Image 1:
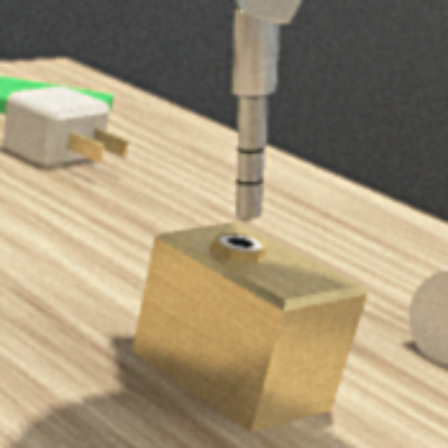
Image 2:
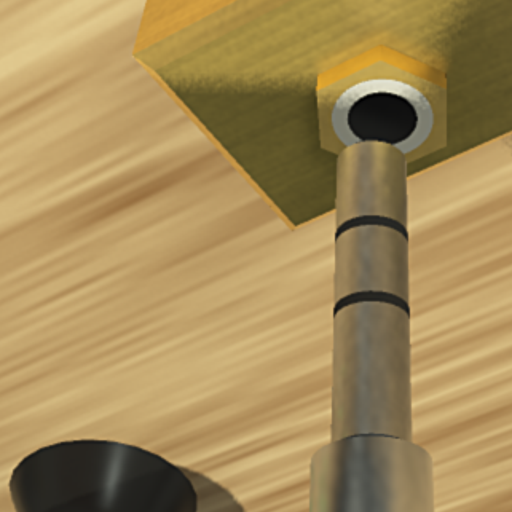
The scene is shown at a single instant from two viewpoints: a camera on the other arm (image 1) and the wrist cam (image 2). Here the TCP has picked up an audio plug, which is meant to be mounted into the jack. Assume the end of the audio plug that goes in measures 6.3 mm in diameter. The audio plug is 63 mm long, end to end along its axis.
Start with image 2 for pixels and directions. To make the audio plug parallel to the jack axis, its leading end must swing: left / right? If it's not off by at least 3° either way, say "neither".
neither
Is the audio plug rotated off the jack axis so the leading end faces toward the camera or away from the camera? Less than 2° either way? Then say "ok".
Toward
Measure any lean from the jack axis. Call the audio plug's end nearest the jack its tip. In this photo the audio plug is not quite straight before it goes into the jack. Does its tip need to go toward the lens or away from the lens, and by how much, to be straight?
Away from the lens, 11°
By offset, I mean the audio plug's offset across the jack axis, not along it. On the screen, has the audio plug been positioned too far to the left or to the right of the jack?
It has been positioned too far to the left.
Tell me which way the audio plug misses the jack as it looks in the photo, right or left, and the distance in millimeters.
Left, 0.9 millimeters
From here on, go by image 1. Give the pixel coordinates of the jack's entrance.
[240, 242]
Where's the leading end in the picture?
[248, 217]
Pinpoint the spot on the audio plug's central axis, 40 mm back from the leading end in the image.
[256, 43]
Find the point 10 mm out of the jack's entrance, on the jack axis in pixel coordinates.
[250, 202]
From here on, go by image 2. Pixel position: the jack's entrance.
[382, 119]
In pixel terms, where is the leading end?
[371, 154]
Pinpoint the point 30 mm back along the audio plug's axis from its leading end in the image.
[371, 463]
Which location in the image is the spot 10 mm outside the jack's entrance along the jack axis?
[381, 190]
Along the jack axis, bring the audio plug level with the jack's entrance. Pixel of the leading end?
[372, 113]
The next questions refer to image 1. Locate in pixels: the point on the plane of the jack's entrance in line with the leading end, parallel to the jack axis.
[242, 241]
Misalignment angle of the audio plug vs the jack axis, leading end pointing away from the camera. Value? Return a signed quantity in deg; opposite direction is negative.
+4
